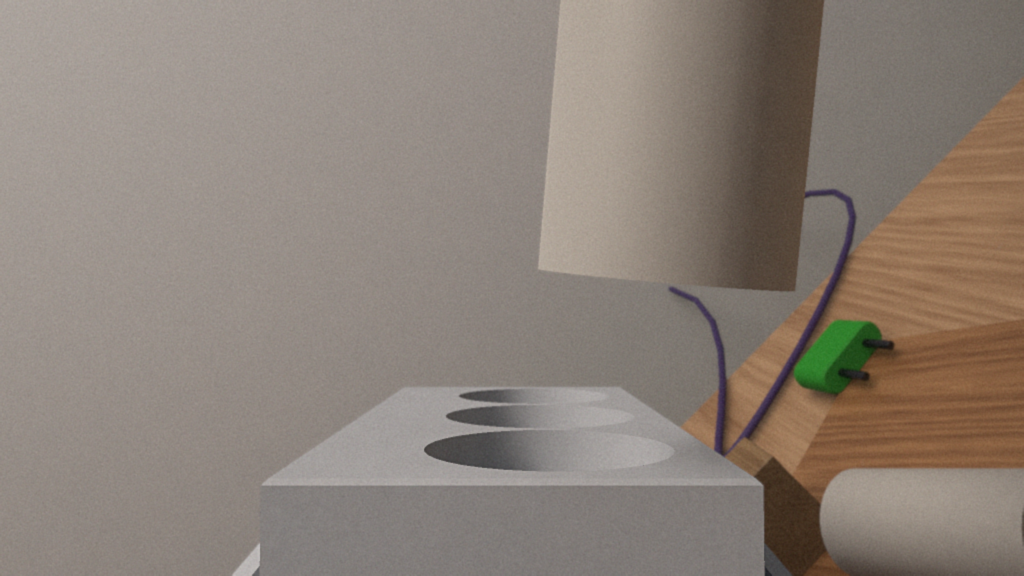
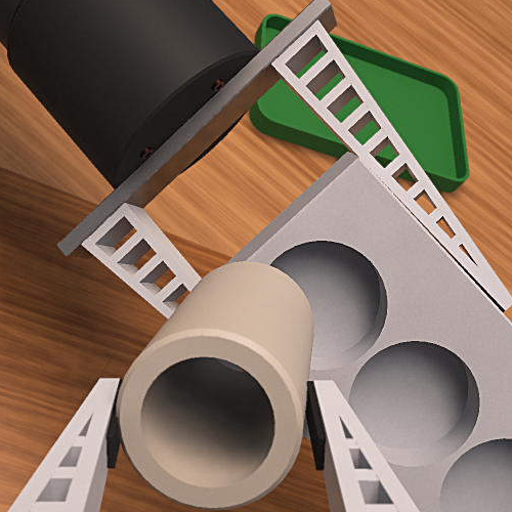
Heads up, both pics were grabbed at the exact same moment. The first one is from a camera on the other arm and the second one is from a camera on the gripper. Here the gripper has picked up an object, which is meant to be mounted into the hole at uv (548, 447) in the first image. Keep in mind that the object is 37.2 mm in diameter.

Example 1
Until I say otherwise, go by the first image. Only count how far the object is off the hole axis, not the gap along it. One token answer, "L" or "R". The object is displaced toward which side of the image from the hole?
R

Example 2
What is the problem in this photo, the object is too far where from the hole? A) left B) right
B

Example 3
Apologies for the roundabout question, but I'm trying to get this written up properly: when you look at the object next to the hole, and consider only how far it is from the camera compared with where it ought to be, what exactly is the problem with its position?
It's too close to the camera

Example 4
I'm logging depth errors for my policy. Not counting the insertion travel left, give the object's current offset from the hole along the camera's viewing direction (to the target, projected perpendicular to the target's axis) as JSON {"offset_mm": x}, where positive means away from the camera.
{"offset_mm": -15}

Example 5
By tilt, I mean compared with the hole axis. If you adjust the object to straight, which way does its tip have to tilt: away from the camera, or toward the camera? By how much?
Toward the camera, 4 degrees

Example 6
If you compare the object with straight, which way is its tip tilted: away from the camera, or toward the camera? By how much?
Away from the camera, 4 degrees

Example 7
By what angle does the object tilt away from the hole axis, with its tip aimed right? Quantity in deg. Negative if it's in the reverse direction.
-5

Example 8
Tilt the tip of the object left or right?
Right
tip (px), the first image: (663, 279)
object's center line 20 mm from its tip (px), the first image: (675, 143)
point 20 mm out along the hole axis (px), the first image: (548, 327)
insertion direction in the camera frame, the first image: [0.00, 1.00, -0.03]
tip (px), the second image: (247, 326)
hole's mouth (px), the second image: (321, 306)
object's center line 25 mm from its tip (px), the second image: (236, 352)
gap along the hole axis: 27 mm
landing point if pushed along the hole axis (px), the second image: (246, 303)
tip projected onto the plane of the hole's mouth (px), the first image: (664, 465)

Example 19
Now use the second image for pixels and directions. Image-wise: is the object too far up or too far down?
Too far up

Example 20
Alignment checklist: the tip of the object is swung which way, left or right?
right

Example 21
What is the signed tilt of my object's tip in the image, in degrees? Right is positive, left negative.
7°
